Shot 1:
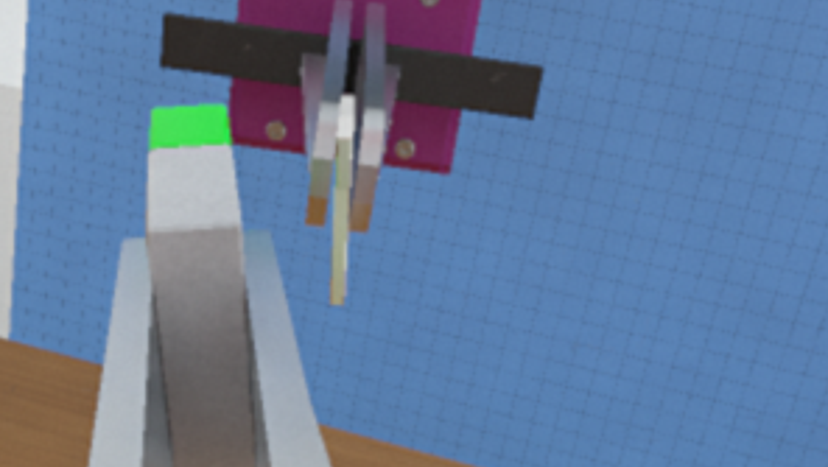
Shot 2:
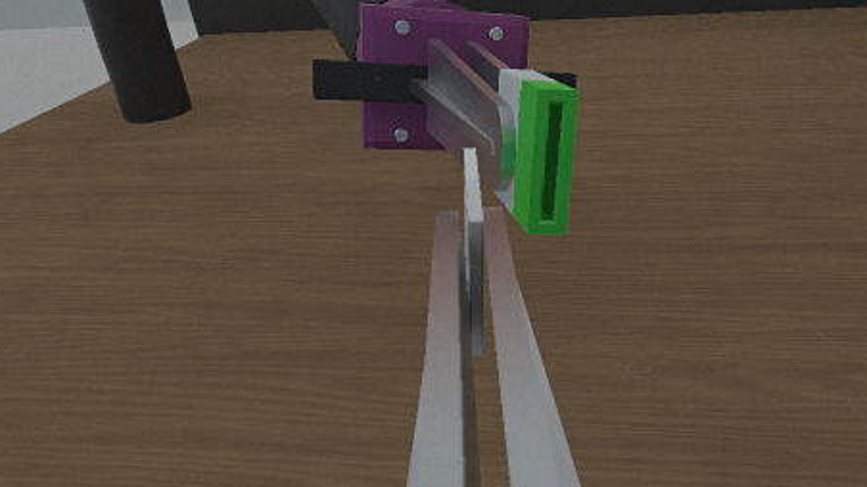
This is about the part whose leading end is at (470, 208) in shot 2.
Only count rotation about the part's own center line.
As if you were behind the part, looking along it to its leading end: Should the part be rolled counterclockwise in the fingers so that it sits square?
yes

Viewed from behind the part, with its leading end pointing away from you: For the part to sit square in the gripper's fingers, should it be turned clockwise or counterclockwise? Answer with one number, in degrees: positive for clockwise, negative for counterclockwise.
-5

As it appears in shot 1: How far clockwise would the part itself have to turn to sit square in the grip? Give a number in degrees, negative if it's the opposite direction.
5

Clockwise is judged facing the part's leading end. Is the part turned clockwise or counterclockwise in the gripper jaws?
counterclockwise
